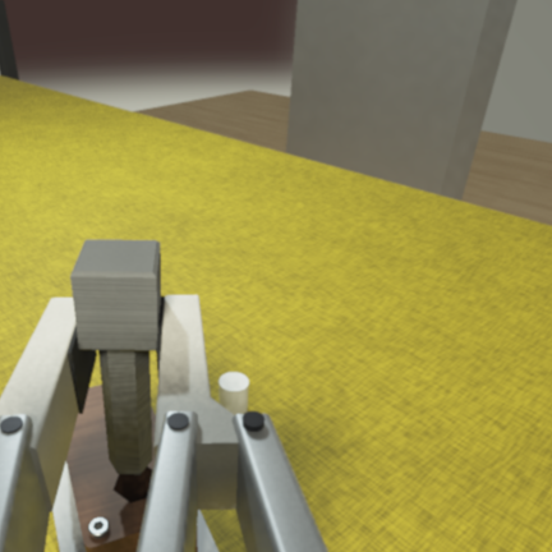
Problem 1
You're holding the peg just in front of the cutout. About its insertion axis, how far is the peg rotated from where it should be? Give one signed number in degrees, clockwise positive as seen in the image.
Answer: +20°

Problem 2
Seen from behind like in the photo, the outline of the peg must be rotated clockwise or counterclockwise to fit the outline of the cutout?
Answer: counterclockwise

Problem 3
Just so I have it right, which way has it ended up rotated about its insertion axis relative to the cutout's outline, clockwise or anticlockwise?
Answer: Clockwise

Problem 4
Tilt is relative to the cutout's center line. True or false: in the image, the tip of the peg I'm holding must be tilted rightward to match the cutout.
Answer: True

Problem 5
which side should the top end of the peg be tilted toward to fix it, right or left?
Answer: left

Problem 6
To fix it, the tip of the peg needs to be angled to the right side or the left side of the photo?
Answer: It needs to be angled to the right side.

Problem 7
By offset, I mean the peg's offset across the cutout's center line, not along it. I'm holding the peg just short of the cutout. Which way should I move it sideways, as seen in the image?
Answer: Right.

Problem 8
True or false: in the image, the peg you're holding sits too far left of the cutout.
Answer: True

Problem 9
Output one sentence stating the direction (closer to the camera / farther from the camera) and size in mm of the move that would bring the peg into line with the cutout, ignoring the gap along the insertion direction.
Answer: Move it 1 mm closer to the camera.
